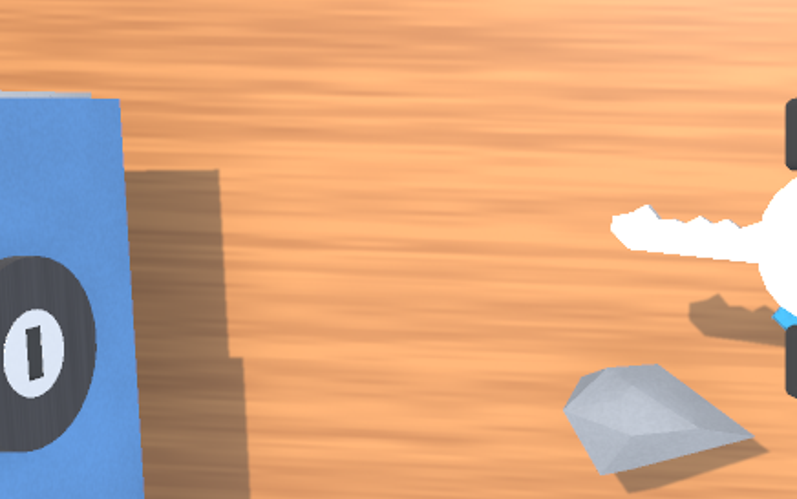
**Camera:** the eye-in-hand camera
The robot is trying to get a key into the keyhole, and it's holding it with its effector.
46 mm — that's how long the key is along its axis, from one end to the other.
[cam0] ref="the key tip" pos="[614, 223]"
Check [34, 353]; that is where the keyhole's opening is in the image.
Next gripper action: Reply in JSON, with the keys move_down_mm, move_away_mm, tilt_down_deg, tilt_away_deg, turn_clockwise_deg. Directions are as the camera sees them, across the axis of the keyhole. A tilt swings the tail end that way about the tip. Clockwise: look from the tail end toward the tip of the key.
{"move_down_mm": 19.1, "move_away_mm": -12.5, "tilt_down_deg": -7, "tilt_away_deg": 3, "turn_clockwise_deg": -5}

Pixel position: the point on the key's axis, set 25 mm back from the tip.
[773, 241]

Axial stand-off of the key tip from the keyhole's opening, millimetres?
84.6 mm

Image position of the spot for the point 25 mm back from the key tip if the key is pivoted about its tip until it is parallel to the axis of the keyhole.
[775, 222]

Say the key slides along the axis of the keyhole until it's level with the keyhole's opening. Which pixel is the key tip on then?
[92, 228]
